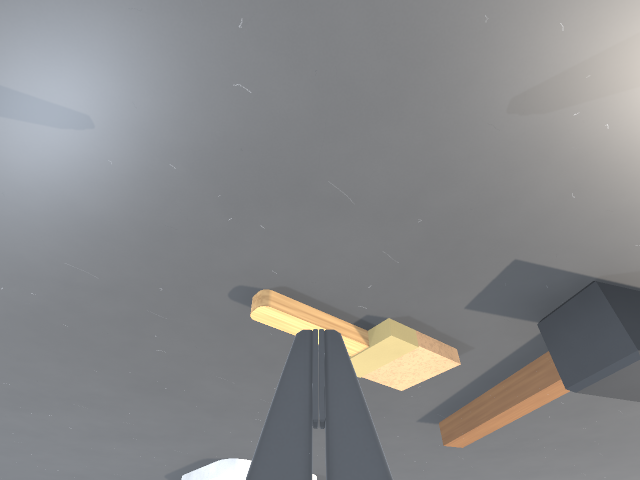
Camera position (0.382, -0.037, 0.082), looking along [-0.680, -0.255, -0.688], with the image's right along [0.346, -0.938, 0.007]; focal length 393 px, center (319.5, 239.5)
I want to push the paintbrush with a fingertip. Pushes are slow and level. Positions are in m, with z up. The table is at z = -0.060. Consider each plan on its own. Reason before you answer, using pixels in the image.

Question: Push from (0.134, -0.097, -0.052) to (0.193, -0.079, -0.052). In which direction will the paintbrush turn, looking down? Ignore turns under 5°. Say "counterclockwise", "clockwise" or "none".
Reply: Center of mass: (370, 348)
Path: (277, 350) to (275, 299)
Looking along the push, its line passes 0.066 m left of the center of mass.
Pushing on the left turns it clockwise.
Answer: clockwise

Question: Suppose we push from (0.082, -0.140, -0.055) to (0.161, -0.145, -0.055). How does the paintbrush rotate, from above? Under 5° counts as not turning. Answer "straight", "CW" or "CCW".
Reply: Center of mass: (370, 348)
Path: (310, 383) to (355, 338)
Looking along the push, its line passes 0.015 m left of the center of mass.
Pushing on the left turns it clockwise.
Answer: CW

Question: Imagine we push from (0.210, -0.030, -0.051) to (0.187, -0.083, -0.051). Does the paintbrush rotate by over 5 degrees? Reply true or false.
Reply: Center of mass: (370, 348)
Path: (192, 263) to (278, 305)
The line of the push goes through the center of mass.
That leaves almost no lever to turn it.
Answer: false

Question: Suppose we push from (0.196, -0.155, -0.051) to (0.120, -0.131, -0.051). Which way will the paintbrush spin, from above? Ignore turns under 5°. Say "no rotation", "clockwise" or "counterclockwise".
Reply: Center of mass: (370, 348)
Path: (392, 320) to (316, 366)
Looking along the push, its line passes 0.017 m right of the center of mass.
Pushing on the right turns it counterclockwise.
Answer: counterclockwise

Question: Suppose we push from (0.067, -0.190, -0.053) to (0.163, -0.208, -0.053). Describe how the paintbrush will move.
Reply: Center of mass: (370, 348)
Path: (358, 400) to (436, 355)
Looking along the push, its line passes 0.046 m right of the center of mass.
Pushing on the right turns it counterclockwise.
Answer: It slides, and turns counterclockwise by about 30° (seen from above).

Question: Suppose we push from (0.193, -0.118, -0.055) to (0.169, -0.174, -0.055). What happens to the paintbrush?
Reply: Center of mass: (370, 348)
Path: (336, 307) to (397, 340)
Looking along the push, its line passes 0.019 m left of the center of mass.
Pushing on the left turns it clockwise.
Answer: It slides, and turns clockwise by about 15° (seen from above).
